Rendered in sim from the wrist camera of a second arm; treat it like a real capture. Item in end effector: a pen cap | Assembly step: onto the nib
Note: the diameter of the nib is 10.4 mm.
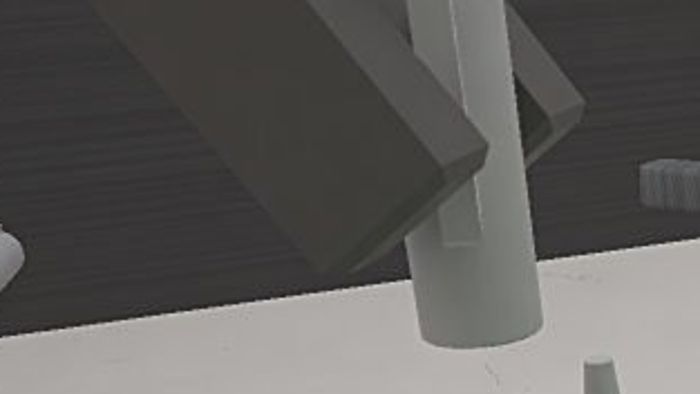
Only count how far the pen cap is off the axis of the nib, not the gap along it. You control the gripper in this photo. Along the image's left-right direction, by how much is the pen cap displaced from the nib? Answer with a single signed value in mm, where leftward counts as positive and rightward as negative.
+11.8 mm

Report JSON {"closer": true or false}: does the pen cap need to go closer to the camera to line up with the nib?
{"closer": true}

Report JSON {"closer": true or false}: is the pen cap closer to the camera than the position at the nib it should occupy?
{"closer": false}
